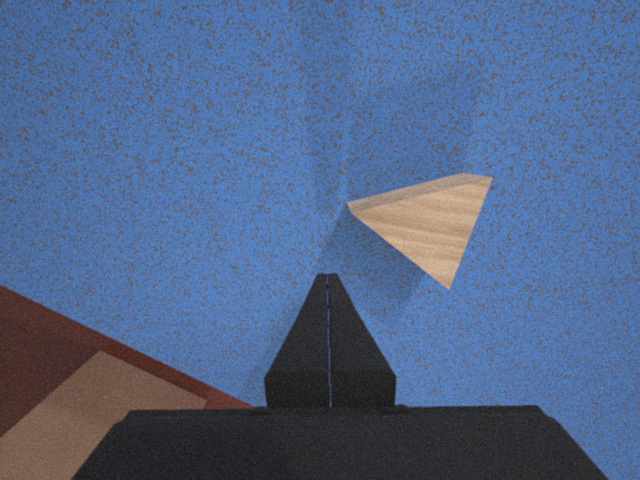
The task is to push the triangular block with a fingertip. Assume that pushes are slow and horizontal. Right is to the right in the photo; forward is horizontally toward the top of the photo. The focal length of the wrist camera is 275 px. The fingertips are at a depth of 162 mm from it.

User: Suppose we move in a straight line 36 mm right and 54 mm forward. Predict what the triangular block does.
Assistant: It slides, and turns clockwise by about 40° (seen from above).

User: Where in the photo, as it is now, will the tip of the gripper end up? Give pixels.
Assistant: [395, 185]

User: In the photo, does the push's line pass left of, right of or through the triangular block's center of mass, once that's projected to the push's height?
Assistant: Left of it
